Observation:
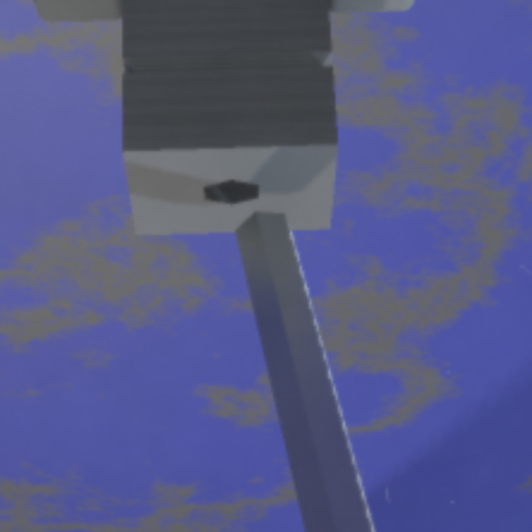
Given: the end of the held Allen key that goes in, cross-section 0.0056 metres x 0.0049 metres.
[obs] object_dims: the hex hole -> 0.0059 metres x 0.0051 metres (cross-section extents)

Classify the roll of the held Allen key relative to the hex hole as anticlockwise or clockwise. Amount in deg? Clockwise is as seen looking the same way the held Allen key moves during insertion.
13° anticlockwise
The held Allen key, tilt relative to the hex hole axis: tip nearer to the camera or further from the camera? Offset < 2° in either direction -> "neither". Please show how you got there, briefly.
If it were straight, the held Allen key would be seen about 68° from end-on
It's seen about 41° from end-on
Its tail end leans 68 - 41 = 27° nearer to the camera, so its tip points further from the camera
Final answer: Further
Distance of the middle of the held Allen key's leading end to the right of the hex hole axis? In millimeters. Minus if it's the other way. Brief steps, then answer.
Tip at (263, 230), hex hole at (231, 192)
Gap along the axis ≈ 3.1 mm
Pushed straight in, it lands at (262, 199)
Its miss has a component of 29.9 px to the right
Scale that way ≈ 10.66 px/mm
Offset = 29.9 / 10.66 = 2.8 mm
Final answer: +2.8
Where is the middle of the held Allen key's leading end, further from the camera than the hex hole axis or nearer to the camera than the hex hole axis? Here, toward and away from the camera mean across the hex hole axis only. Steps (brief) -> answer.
Tip at (263, 230), hex hole at (231, 192)
Gap along the axis ≈ 3.1 mm
Pushed straight in, it lands at (262, 199)
Its miss has a component of 8.3 px further from the camera
Scale that way ≈ 4.17 px/mm
Offset = 8.3 / 4.17 = 2.0 mm
Final answer: Further
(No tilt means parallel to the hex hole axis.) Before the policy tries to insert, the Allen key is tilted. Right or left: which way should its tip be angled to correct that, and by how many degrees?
Right, 8 degrees
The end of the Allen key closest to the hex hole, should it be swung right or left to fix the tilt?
It should be swung right.
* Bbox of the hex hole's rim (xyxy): [204, 180, 259, 204]
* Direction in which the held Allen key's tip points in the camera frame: [-0.15, -0.50, 0.85]
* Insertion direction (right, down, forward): [-0.03, -0.85, 0.52]
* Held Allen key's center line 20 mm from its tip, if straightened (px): (272, 446)
